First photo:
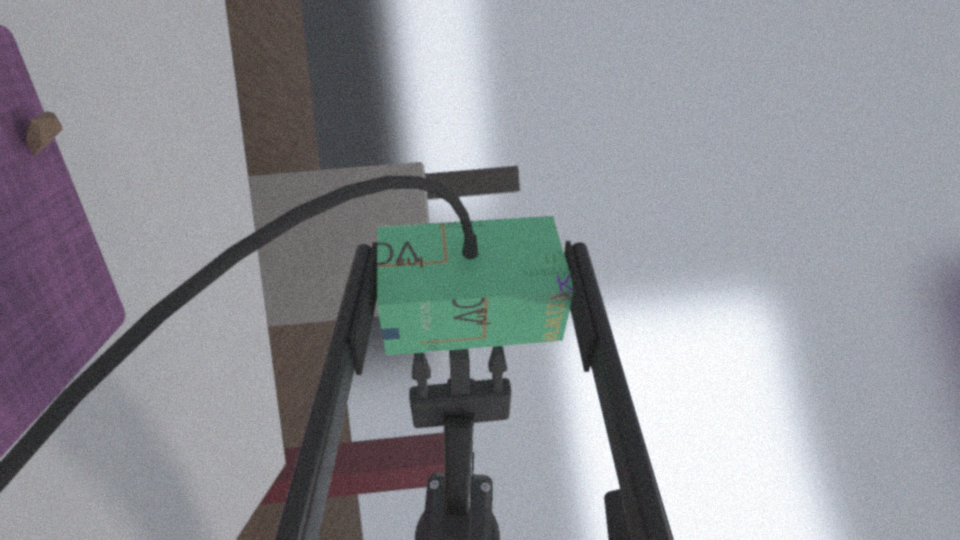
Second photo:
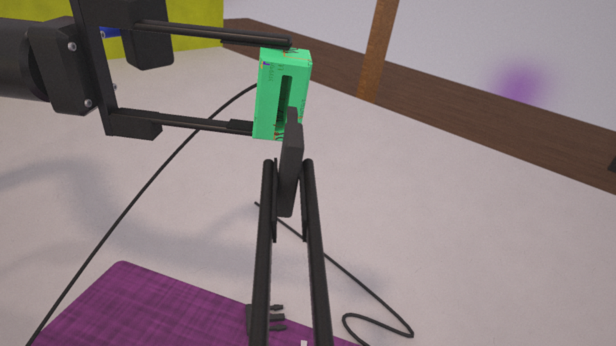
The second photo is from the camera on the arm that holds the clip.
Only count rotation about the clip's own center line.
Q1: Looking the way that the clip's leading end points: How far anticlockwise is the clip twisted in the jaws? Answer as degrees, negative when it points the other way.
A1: -9

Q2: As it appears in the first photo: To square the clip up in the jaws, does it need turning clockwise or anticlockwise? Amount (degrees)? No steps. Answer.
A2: 9° clockwise

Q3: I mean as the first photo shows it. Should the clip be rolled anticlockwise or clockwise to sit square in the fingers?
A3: clockwise
